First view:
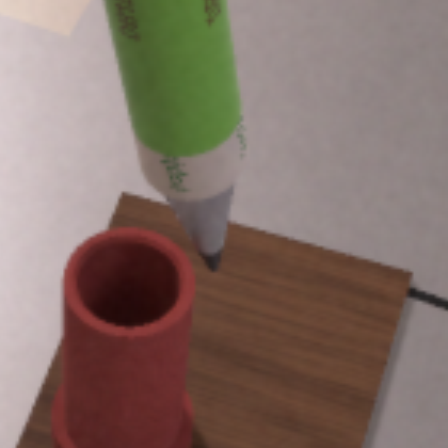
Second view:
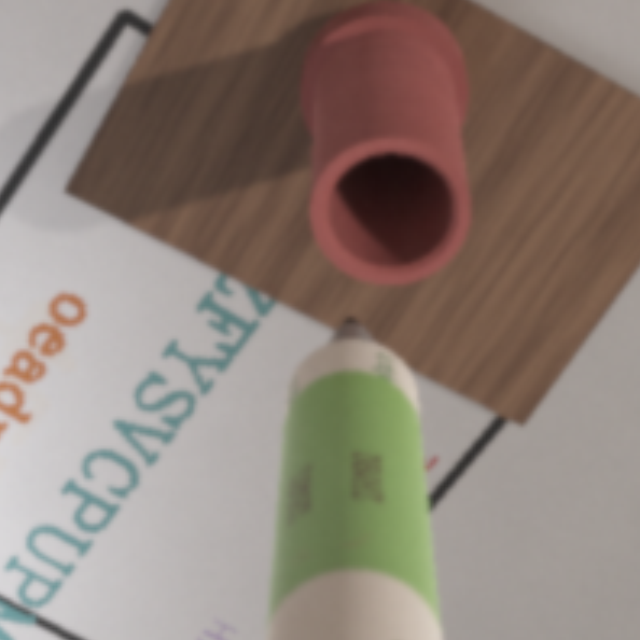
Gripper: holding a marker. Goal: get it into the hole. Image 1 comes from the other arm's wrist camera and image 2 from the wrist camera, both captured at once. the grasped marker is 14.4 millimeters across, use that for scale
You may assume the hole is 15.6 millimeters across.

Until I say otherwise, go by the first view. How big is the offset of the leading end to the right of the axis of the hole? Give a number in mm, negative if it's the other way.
12
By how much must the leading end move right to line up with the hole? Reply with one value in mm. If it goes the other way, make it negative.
-12
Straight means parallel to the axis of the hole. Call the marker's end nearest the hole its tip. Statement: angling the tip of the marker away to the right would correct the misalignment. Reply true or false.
false
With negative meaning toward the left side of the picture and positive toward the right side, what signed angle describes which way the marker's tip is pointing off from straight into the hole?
+9°
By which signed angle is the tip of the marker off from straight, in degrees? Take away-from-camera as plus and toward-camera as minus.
+3°
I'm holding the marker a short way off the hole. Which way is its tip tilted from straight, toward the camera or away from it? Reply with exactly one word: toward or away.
away
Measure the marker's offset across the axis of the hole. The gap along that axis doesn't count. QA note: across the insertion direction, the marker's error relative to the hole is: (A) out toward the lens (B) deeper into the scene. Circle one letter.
A
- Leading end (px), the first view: (213, 267)
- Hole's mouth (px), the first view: (129, 280)
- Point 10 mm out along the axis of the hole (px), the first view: (130, 242)
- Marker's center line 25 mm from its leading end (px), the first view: (195, 168)
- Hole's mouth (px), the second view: (390, 213)
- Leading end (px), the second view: (350, 322)
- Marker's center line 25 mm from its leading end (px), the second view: (351, 392)
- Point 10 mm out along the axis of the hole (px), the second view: (392, 247)
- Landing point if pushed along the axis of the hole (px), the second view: (350, 295)
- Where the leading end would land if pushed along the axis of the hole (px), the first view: (210, 296)
